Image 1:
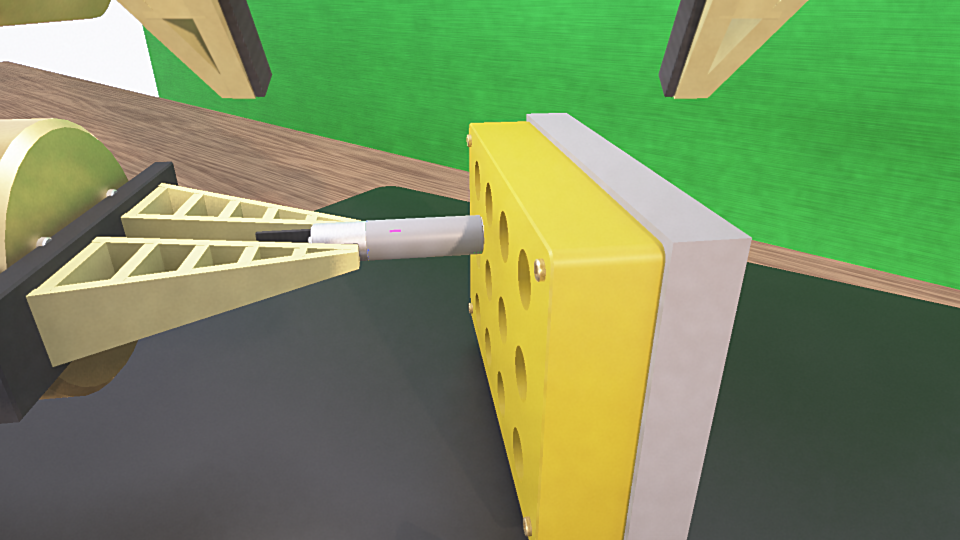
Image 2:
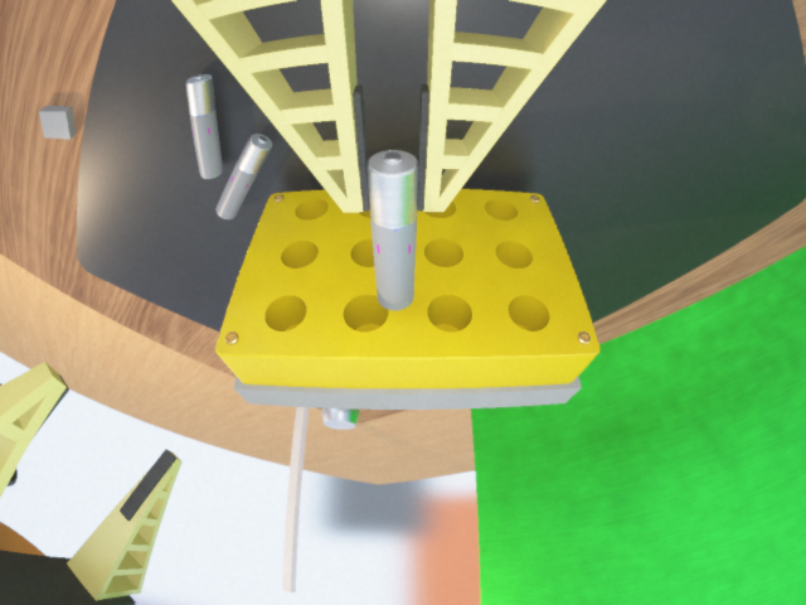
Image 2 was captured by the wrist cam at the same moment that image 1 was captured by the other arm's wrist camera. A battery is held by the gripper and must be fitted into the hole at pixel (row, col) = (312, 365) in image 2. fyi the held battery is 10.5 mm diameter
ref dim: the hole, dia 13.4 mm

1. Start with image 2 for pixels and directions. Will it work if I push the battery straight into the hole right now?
Not yet. Move the battery 9.0 mm left and 1.7 mm toward the camera. Then guide it straight in.
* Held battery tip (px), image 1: (481, 234)
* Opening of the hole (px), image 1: (503, 236)
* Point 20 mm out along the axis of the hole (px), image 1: (425, 241)
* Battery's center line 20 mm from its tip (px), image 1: (407, 238)
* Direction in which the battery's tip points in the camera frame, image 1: [0.99, -0.06, 0.13]
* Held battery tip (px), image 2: (395, 296)
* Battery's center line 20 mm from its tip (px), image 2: (394, 246)
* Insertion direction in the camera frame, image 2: [0.00, 0.57, 0.82]
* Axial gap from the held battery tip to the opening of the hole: 4.4 mm
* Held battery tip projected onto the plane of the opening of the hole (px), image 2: (395, 305)
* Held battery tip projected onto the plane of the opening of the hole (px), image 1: (497, 233)
